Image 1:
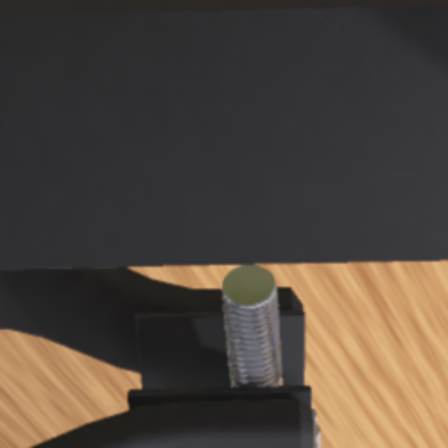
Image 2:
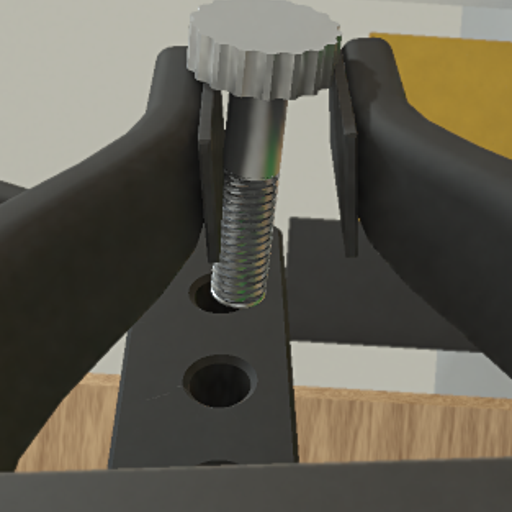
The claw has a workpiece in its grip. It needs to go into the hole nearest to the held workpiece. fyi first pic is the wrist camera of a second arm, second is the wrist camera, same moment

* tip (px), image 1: [249, 284]
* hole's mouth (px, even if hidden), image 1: [276, 185]
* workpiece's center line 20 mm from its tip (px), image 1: [255, 372]
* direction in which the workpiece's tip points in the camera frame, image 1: [-0.05, -0.80, -0.60]
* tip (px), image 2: [238, 292]
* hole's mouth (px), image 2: [219, 380]
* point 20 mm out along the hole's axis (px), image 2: [217, 274]
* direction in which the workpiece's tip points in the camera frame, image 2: [-0.09, 0.91, 0.41]
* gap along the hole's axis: 20 mm
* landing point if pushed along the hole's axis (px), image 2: [239, 399]
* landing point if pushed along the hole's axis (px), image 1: [244, 171]
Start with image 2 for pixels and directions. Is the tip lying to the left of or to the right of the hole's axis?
right
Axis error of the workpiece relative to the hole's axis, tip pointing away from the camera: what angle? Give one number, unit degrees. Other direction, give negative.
-1.3
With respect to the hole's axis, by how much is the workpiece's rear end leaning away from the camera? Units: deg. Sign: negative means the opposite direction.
1.3
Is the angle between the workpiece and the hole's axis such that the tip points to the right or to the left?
left
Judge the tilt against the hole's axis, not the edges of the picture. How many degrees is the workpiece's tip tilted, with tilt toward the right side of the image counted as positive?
-5.7°
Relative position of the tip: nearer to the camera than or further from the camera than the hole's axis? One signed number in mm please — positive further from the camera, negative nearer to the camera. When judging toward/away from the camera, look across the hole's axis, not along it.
-4
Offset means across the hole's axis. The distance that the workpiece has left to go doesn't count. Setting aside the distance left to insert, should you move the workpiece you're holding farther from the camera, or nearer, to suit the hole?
Farther
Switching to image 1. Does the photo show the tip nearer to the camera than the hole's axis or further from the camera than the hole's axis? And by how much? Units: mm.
further, 3 mm
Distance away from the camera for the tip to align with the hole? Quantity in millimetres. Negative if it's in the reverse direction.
-3
